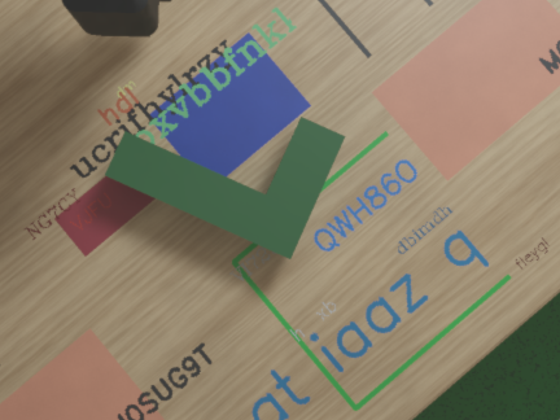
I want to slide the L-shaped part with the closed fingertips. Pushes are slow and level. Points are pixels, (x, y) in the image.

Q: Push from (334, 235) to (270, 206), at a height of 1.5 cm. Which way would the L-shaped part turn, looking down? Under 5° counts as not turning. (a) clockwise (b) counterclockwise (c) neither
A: c
